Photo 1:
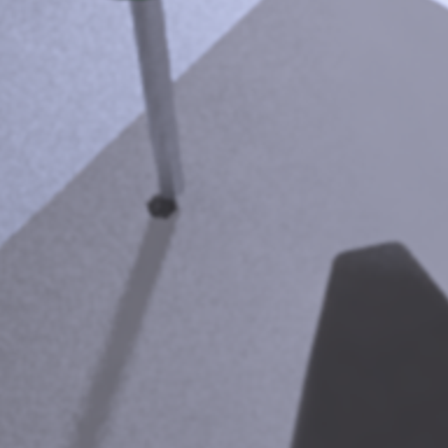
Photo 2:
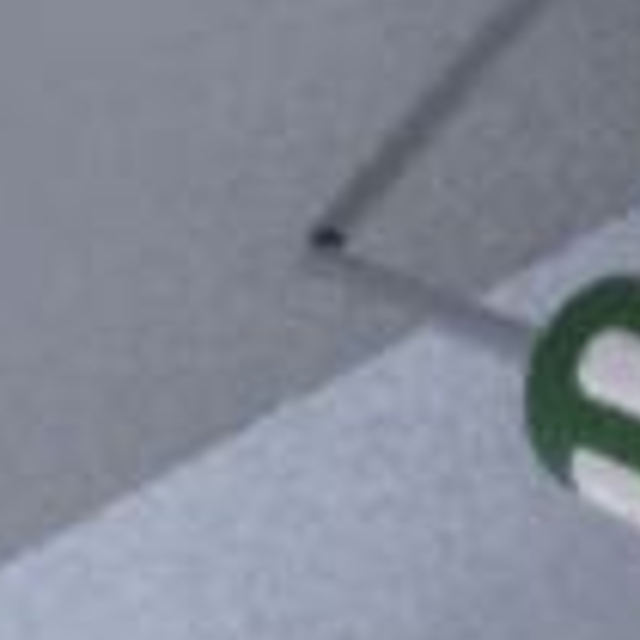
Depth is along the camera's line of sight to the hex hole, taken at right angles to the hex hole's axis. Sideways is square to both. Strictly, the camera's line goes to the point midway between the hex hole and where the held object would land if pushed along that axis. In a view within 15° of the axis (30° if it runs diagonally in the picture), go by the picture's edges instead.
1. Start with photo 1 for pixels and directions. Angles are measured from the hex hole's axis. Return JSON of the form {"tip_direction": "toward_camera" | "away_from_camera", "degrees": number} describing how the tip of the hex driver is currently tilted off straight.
{"tip_direction": "away_from_camera", "degrees": 3}
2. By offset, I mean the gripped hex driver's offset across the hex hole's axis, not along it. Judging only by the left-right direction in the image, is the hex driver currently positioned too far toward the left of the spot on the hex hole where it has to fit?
No
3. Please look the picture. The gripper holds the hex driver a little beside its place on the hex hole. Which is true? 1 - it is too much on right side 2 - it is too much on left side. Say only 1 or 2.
1
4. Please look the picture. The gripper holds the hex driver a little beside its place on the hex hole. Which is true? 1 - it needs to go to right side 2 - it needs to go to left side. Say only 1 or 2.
2
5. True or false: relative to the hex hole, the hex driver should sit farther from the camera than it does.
False
